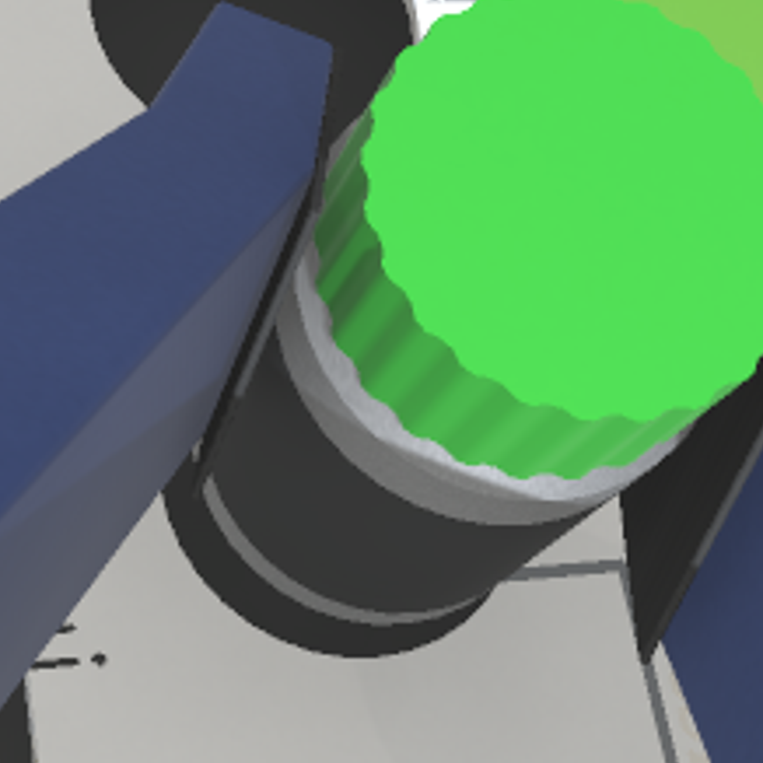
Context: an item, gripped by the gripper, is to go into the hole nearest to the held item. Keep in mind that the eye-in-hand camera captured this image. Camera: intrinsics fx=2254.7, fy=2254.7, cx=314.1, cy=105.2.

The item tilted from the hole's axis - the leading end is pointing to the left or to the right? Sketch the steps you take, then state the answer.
Leading end at x=368, y=444
50 mm back along its center line: x=584, y=200
If it were straight, that would be at x=604, y=123
The difference has a component of 23.9 px to the left
At about 16.14 px/mm, that's 23.9 / 16.14 = 1.5 mm
Its top leans asin(1.5 / 50) = 2° that way, so its leading end points to the right
Answer: Right
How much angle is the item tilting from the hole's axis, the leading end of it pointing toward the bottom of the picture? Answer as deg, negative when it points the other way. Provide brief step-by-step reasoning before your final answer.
Leading end at x=368, y=444
50 mm back along its center line: x=584, y=200
If it were straight, that would be at x=604, y=123
The difference has a component of 77.4 px toward the bottom of the picture
At about 14.8 px/mm, that's 77.4 / 14.8 = 5.2 mm
Its top leans asin(5.2 / 50) = 6° that way, so its leading end points toward the top of the picture
Answer: -6
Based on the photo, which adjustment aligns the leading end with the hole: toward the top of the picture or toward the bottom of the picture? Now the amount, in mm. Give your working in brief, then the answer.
Leading end at x=368, y=444, hole at x=343, y=471
Gap along the axis ≈ 8.0 mm
Pushed straight in, it lands at x=341, y=482
Its miss has a component of 10.4 px toward the bottom of the picture
Scale that way ≈ 11.65 px/mm
Offset = 10.4 / 11.65 = 0.9 mm
Answer: 0.9 mm up
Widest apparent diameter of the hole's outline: 380 px
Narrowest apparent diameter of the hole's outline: 337 px
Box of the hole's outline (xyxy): [158, 301, 521, 657]
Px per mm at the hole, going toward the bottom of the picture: 11.6
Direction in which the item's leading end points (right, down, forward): [-0.23, 0.42, 0.88]
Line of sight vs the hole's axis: 27 degrees
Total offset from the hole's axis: 0.9 mm
